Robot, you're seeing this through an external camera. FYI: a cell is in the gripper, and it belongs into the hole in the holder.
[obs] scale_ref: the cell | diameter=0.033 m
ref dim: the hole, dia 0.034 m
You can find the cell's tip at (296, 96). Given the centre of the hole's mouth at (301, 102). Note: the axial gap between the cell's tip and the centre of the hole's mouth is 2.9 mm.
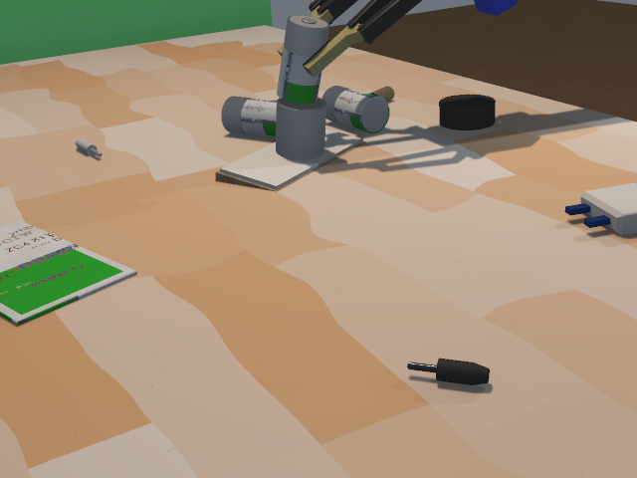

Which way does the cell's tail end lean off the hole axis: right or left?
right

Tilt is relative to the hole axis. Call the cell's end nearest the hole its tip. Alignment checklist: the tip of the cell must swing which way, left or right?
right

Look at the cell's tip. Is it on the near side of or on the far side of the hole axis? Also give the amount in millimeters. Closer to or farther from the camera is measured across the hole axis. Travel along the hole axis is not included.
Hard to tell from this view: somewhere between 1.0 mm to the far side and 12.0 mm to the far side. A closer look or another angle would help.

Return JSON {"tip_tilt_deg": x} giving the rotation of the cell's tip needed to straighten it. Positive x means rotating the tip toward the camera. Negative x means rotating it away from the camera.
{"tip_tilt_deg": 3}

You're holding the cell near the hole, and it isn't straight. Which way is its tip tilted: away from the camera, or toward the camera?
away

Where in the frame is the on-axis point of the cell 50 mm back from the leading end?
(306, 35)

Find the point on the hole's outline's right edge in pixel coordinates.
(322, 102)

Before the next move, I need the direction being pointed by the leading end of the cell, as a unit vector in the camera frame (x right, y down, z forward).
[-0.16, 0.85, 0.50]

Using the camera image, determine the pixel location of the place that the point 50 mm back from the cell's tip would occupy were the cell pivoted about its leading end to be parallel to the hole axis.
(299, 33)

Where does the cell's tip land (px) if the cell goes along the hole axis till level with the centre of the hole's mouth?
(296, 99)
